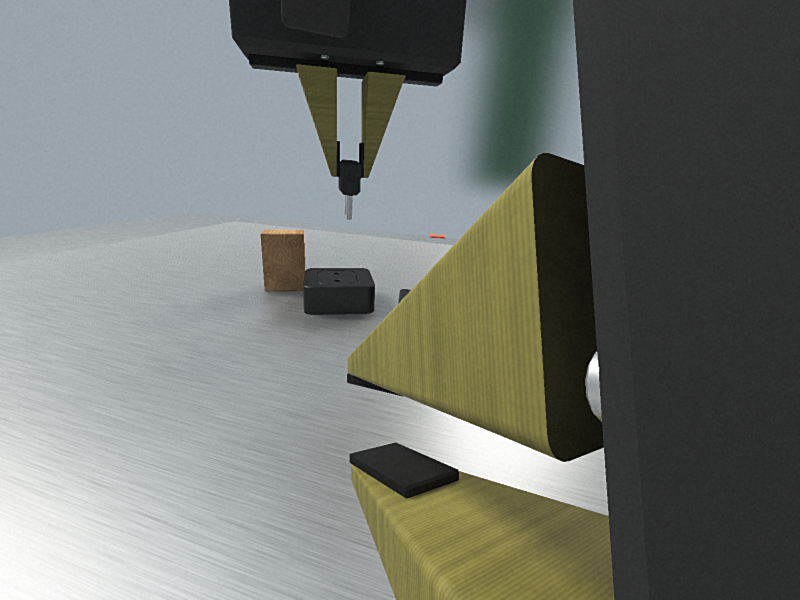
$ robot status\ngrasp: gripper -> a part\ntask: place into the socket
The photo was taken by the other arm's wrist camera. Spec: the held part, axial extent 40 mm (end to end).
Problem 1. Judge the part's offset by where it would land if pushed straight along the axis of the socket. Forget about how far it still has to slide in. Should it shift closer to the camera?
Yes
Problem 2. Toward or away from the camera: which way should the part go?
Toward the camera
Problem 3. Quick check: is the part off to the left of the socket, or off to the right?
It's off to the right.
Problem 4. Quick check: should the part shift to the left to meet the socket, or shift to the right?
It should shift to the left.
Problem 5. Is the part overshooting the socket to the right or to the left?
right
